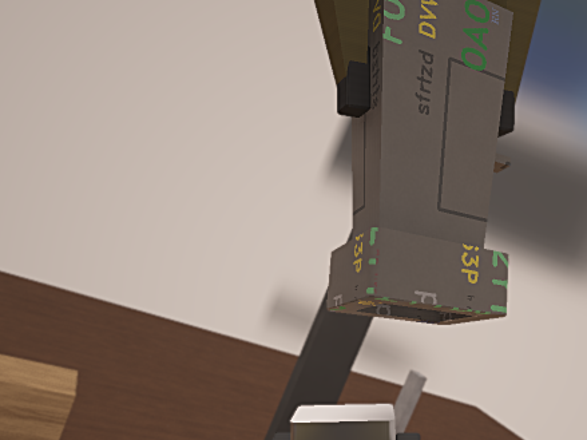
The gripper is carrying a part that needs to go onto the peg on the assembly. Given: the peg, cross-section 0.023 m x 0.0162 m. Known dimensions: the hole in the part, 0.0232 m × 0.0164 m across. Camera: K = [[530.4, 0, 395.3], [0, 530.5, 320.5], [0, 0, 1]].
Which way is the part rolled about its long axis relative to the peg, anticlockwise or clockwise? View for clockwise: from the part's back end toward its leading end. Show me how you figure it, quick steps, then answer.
Across its leading end, its midline runs from x=344, y=304 to x=474, y=321
Matched to the peg, that would run from x=339, y=308 to x=486, y=318
So it's rolled about 23° anticlockwise
Answer: Anticlockwise
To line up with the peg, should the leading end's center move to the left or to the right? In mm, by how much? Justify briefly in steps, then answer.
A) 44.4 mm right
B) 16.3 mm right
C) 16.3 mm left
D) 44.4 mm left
Leading end at x=413, y=313, peg at x=344, y=412
Gap along the axis ≈ 22.8 mm
Pushed straight on, it lands at x=414, y=410
Its miss has a component of 69.9 px to the right
Scale that way ≈ 4.28 px/mm
Offset = 69.9 / 4.28 = 16.3 mm
Answer: C
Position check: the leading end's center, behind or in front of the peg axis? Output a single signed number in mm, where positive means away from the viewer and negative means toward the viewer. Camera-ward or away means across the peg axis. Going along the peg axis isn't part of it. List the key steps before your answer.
Leading end at x=413, y=313, peg at x=344, y=412
Gap along the axis ≈ 22.8 mm
Pushed straight on, it lands at x=414, y=410
Its miss has a component of 1.0 px away from the viewer
Scale that way ≈ 1.01 px/mm
Offset = 1.0 / 1.01 = 1.0 mm
Answer: 1.0
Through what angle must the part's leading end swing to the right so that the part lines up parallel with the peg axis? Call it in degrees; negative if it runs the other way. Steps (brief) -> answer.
Leading end at x=413, y=313
50 mm back along its center line: x=425, y=110
If it were straight, that would be at x=411, y=92
The difference has a component of 16.6 px to the right
At about 4.24 px/mm, that's 16.6 / 4.24 = 3.9 mm
Its back end leans asin(3.9 / 50) = 4° that way, so its leading end points to the left
Answer: 4
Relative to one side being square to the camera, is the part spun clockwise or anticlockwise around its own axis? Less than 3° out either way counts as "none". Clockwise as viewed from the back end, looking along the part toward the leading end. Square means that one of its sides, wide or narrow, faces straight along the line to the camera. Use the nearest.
Anticlockwise
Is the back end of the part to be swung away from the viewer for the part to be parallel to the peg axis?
No
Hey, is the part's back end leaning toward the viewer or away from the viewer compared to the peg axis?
Away
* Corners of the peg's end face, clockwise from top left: x=299, y=405, x=392, y=403, x=395, y=420, x=289, y=422
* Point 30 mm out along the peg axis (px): x=342, y=283
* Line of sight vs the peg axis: 77°
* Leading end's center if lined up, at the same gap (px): x=342, y=314
